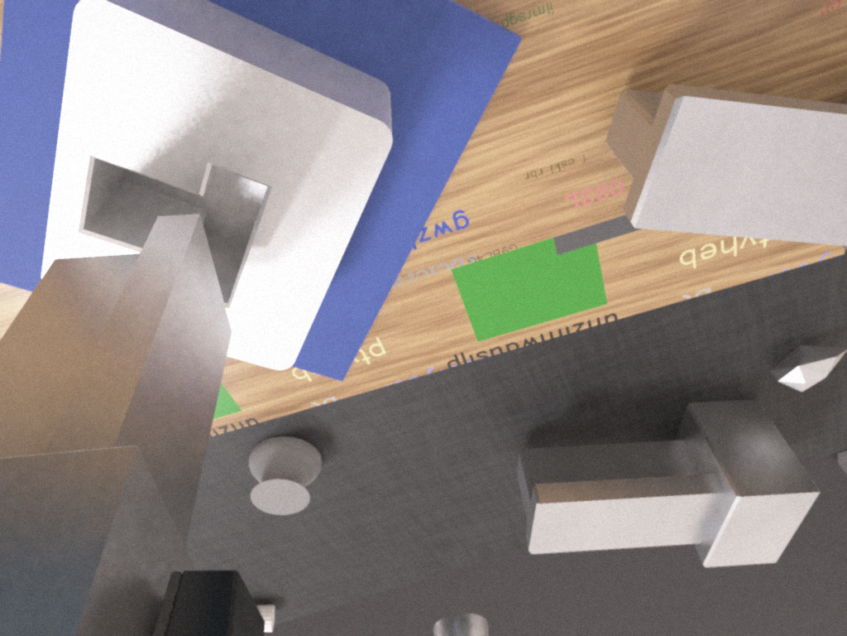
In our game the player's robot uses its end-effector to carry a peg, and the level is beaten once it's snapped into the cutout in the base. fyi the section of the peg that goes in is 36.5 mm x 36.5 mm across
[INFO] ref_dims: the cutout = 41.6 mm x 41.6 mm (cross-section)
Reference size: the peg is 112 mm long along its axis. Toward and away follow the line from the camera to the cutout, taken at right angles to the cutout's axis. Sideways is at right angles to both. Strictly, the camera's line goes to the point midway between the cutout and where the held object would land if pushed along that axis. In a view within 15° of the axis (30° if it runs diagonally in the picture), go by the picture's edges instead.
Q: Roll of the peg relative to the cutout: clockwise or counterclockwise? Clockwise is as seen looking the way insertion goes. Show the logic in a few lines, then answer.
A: Across its tip, its midline runs from (74, 284) to (213, 274)
Matched to the cutout, that would run from (70, 259) to (213, 298)
So it's rolled about 26° counterclockwise
So: counterclockwise
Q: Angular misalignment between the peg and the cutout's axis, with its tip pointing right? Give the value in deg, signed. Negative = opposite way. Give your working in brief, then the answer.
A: Tip at (144, 279)
50 mm back along its center line: (78, 429)
If it were straight, that would be at (64, 427)
The difference has a component of 13.2 px right
At about 5.8 px/mm, that's 13.2 / 5.8 = 2.3 mm
Its back end leans asin(2.3 / 50) = 3° that way, so its tip points left
So: -3
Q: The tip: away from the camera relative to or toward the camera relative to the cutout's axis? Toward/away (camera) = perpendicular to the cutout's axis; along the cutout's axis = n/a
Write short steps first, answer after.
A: Tip at (144, 279), cutout at (169, 224)
Gap along the axis ≈ 17.4 mm
Pushed straight in, it lands at (163, 244)
Its miss has a component of 20.3 px away from the camera
Scale that way ≈ 3.01 px/mm
Offset = 20.3 / 3.01 = 6.7 mm
So: away
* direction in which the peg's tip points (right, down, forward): [-0.11, -0.62, 0.78]
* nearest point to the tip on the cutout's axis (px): (150, 259)
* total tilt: 3°
